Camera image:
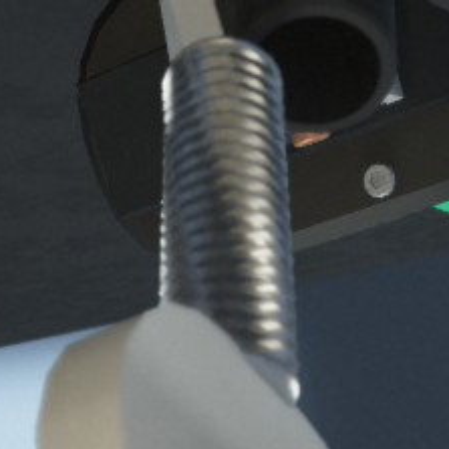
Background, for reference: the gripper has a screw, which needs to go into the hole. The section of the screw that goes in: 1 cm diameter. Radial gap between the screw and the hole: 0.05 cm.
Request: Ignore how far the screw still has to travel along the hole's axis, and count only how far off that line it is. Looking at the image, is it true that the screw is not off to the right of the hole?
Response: Yes
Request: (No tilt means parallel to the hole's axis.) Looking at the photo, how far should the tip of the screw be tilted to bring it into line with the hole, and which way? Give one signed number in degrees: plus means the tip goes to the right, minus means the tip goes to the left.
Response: 2°
